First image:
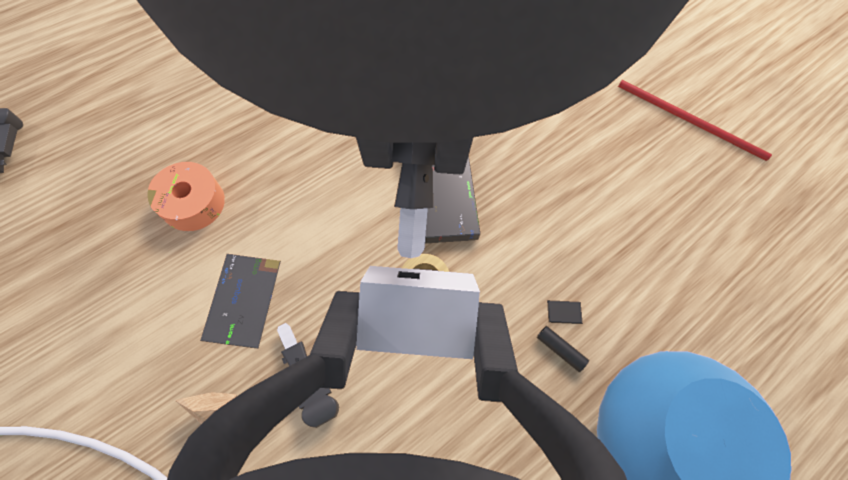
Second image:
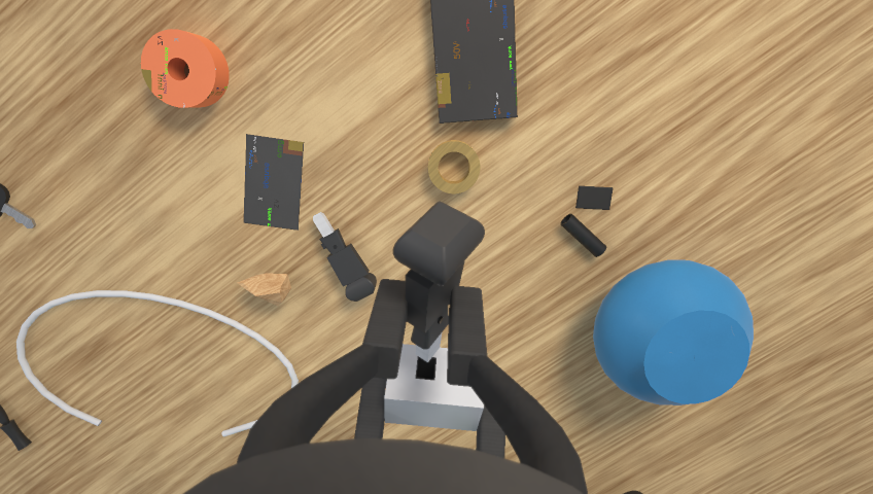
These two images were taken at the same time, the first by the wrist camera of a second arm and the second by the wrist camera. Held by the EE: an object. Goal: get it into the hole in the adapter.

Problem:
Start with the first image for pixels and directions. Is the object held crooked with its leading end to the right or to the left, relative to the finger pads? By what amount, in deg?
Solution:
0°
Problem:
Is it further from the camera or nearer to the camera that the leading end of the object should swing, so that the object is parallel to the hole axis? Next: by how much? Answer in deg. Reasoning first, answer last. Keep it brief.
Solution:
If it were straight, the object would be seen about 79° from end-on
It's seen about 79° from end-on
Its rear end leans 79 - 79 = 0°
Answer: 0°
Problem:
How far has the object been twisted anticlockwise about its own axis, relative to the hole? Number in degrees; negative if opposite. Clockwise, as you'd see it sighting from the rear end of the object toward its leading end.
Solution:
-30
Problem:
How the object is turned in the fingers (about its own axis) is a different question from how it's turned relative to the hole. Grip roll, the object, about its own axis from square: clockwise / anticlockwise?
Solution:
clockwise
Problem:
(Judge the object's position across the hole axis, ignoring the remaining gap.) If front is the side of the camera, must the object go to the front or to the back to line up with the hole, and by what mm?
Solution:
To the front, 2.4 mm.
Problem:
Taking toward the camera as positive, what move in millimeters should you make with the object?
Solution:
2.4 mm
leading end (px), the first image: [410, 256]
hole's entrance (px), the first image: [408, 275]
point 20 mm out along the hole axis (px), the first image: [413, 210]
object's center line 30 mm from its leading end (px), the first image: [418, 158]
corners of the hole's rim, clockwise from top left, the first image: [399, 271], [419, 272], [418, 279], [397, 277]
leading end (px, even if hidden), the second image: [427, 354]
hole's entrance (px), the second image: [426, 367]
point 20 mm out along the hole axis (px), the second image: [429, 337]
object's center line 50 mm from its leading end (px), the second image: [437, 261]
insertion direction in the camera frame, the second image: [-0.07, 0.67, 0.74]
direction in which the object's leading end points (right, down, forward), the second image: [-0.07, 0.67, 0.74]
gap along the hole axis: 5.4 mm
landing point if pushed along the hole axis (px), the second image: [426, 361]
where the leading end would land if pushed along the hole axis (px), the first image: [409, 273]
